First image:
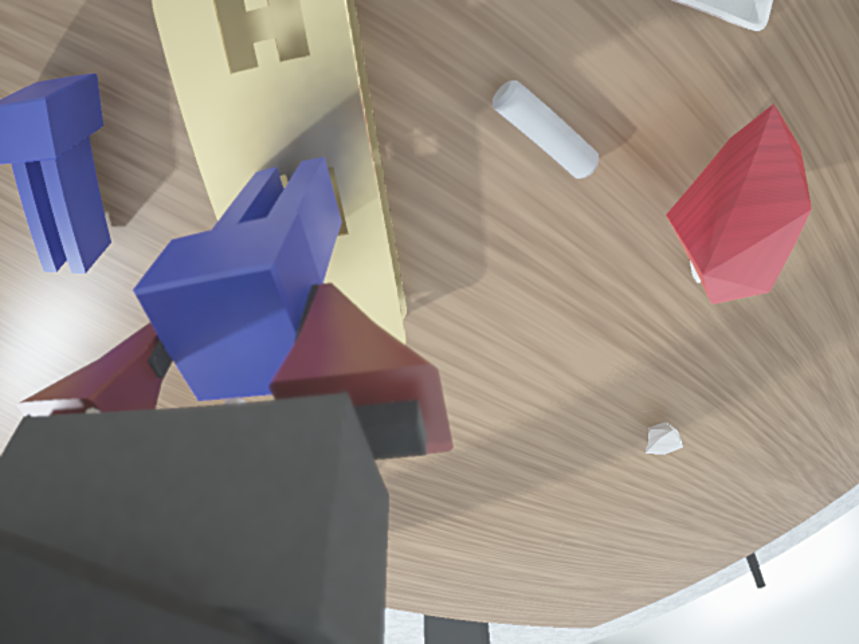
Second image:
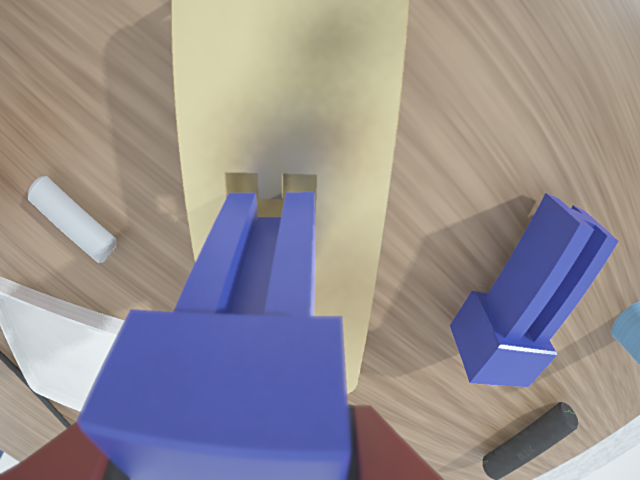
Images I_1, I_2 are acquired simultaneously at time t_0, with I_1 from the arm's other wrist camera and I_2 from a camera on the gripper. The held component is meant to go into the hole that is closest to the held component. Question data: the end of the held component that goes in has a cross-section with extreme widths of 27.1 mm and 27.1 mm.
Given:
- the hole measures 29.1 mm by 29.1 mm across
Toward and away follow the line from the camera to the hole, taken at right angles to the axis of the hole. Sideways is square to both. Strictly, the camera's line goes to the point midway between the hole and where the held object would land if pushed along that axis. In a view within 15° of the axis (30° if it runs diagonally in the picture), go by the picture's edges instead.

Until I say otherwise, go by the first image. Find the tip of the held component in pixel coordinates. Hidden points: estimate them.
(298, 196)
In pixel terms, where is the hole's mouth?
(304, 207)
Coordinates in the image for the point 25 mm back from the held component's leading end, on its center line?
(283, 227)
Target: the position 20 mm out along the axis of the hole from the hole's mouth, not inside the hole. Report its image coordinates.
(293, 233)
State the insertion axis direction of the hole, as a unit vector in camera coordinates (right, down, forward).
[-0.03, -0.64, 0.77]
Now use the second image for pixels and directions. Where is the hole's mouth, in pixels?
(270, 215)
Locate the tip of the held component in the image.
(273, 229)
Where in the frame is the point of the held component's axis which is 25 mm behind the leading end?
(263, 276)
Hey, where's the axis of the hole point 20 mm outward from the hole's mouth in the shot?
(261, 248)
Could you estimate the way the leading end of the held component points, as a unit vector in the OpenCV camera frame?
[0.00, -0.54, 0.84]
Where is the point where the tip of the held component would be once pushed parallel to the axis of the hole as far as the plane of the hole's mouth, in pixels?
(273, 228)
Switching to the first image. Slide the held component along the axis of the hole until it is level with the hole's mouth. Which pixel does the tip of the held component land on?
(299, 196)
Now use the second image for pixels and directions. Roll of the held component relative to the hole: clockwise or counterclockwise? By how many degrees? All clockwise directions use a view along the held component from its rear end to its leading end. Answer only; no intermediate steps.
Counterclockwise, 2 deg
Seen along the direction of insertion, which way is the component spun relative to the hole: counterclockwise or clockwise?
It's spun counterclockwise.
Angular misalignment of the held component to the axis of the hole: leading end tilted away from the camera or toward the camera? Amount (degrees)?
Toward, 1 deg
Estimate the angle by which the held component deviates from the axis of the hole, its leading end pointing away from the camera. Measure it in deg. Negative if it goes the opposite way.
-1
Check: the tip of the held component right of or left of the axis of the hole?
Right
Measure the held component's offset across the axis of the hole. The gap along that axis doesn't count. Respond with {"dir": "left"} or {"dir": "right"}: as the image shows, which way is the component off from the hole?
{"dir": "right"}
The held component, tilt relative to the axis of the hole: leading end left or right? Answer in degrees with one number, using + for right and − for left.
-1
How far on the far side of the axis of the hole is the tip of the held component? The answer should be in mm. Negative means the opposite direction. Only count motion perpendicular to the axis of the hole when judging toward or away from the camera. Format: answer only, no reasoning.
4.7
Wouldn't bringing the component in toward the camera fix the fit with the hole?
Yes
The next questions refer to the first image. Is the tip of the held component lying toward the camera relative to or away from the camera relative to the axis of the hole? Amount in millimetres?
Toward, 3.6 mm
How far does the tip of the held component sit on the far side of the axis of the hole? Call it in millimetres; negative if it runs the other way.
-3.6
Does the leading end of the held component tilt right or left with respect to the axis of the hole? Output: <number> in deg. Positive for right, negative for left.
1
